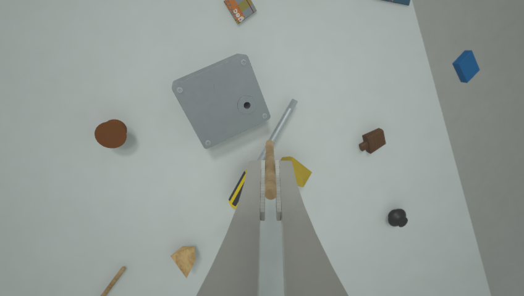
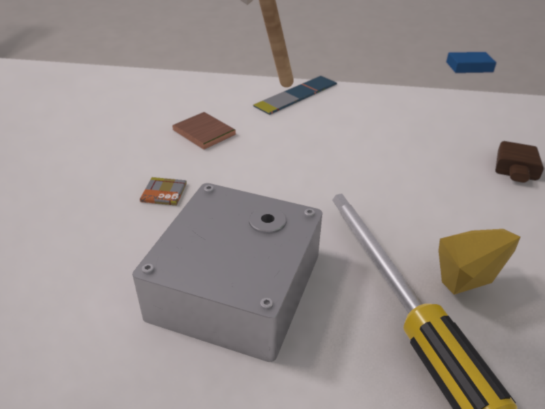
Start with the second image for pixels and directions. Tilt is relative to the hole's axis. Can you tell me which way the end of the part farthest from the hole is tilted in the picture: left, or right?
Left
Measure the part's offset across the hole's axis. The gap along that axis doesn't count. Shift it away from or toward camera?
Away
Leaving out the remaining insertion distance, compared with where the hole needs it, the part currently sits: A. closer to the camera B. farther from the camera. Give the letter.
A
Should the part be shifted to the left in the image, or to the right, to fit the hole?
It should be shifted to the left.
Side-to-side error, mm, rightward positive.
6.8 mm
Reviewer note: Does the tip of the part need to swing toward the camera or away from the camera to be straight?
The tip needs to swing 13° toward the camera.
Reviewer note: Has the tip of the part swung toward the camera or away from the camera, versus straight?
The tip has swung 13° away from the camera.
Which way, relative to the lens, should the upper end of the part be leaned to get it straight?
Away from the lens
